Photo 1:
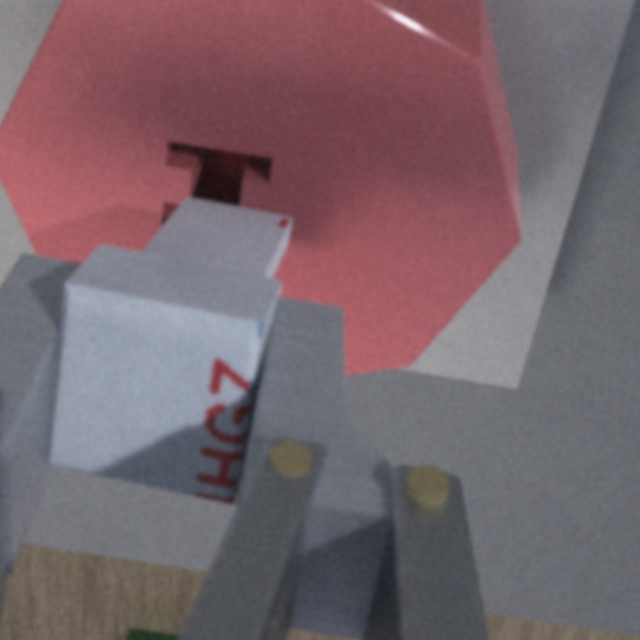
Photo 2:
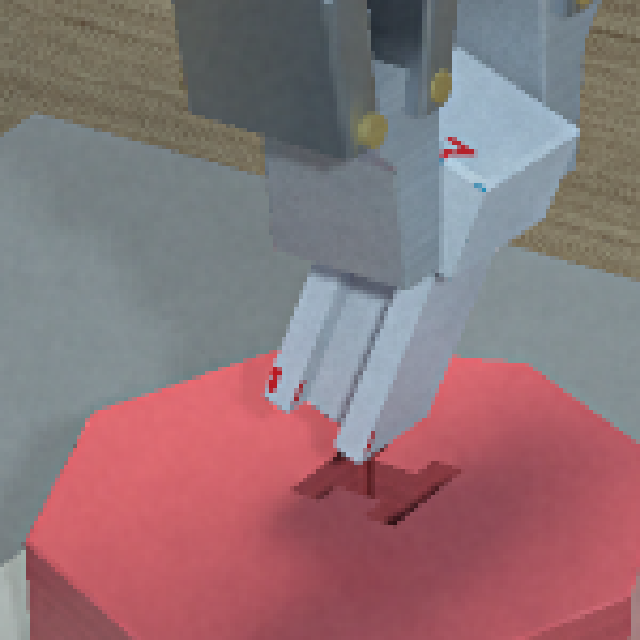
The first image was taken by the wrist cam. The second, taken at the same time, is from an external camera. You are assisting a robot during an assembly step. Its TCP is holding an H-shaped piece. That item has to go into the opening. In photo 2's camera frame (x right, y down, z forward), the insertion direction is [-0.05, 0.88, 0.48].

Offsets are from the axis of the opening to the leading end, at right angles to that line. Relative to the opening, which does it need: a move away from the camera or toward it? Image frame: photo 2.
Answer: away
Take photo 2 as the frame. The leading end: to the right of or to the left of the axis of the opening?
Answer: Left
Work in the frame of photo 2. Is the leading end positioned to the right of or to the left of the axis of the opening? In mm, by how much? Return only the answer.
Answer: Left, 4.6 mm
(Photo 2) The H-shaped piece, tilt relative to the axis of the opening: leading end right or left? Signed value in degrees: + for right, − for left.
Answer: -18.1
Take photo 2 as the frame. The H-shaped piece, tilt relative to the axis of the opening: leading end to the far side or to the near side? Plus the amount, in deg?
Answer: Far side, 8.6°
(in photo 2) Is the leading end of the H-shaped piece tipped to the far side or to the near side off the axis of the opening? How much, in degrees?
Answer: Far side, 8.6°
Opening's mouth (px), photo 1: [215, 192]
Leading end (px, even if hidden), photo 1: [232, 255]
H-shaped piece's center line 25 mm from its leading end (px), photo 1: [201, 309]
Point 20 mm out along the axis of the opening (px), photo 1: [193, 265]
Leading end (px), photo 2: [343, 412]
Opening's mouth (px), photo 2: [377, 480]
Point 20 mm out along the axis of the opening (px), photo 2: [374, 361]
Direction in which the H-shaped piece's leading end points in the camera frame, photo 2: [-0.38, 0.76, 0.53]
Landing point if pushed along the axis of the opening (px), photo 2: [344, 493]
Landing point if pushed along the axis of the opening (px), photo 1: [245, 206]
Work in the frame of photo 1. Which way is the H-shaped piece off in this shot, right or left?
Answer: It's off to the right.
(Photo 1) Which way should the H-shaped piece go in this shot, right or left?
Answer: It should go left.
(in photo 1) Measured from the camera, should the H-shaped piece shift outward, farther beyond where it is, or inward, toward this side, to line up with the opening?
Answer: Inward
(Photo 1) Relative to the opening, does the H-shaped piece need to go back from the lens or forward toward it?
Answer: Forward toward the lens, 1.1 mm.
